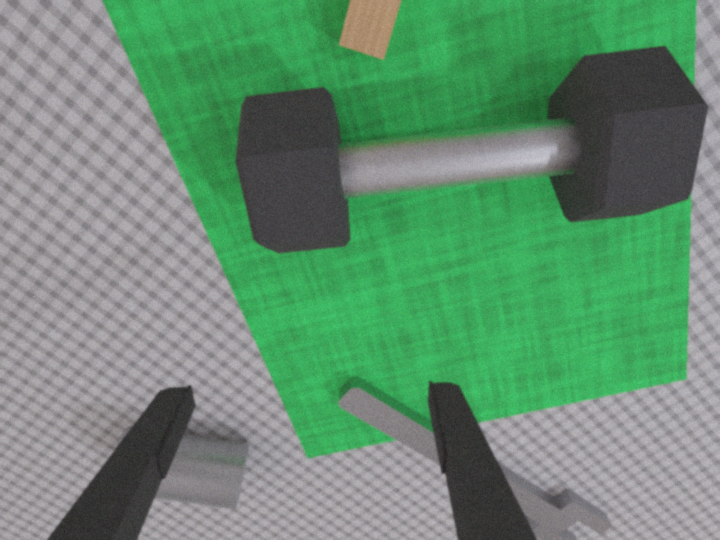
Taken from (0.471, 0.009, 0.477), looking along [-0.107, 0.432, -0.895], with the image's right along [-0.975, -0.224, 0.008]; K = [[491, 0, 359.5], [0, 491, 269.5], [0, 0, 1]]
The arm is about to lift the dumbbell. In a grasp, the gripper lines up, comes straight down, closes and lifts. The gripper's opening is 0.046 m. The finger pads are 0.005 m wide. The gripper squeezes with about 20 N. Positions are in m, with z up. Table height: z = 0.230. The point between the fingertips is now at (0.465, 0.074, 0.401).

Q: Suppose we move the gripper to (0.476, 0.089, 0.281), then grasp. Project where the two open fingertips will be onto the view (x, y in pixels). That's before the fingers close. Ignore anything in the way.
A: (248, 227) and (356, 225)

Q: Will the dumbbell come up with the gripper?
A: No

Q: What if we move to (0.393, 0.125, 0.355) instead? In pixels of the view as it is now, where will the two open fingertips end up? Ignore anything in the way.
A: (436, 455) and (571, 452)

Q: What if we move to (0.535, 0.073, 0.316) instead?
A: (57, 187) and (194, 185)

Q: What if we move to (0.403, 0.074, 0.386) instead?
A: (478, 397) and (672, 393)

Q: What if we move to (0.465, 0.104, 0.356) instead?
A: (230, 368) and (381, 365)
